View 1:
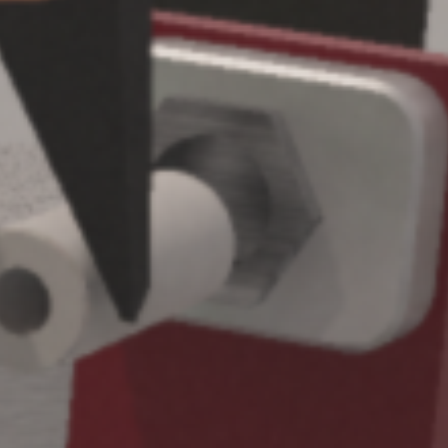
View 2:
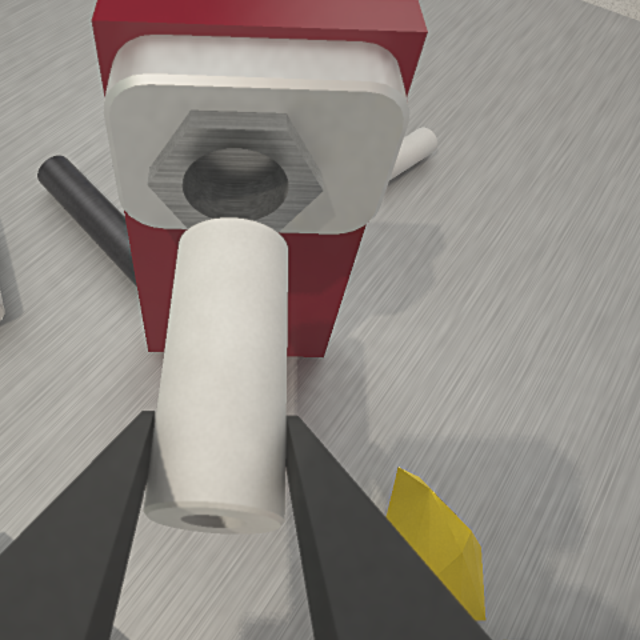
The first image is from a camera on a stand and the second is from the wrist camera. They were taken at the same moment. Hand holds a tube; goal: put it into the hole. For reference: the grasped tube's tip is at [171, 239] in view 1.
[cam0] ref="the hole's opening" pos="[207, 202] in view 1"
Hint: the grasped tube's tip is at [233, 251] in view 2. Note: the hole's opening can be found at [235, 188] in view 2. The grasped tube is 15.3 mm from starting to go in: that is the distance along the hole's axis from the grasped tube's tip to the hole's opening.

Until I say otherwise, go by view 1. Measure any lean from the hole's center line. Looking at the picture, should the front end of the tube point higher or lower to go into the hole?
lower

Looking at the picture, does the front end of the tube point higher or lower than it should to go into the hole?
higher

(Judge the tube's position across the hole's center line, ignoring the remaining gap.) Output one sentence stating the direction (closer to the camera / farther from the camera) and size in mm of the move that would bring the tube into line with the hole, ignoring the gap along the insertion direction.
Move it 2.1 mm closer to the camera.

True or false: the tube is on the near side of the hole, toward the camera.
False

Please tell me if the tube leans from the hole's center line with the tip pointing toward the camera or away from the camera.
Toward

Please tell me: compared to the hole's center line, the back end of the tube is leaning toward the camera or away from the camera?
Away
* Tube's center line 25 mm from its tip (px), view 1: [109, 264]
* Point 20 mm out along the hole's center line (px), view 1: [164, 215]
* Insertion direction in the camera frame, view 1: [0.39, -0.09, 0.92]
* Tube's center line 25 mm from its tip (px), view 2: [226, 349]
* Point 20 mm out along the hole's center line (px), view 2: [233, 254]
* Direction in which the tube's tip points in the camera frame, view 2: [0.07, -0.83, 0.56]
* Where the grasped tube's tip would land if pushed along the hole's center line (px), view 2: [234, 202]
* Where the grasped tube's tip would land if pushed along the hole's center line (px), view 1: [204, 228]

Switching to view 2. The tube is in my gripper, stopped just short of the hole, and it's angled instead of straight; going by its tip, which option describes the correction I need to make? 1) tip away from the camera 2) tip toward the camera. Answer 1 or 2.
1

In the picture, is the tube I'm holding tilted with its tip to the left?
No

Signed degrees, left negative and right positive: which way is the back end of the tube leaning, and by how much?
-2°
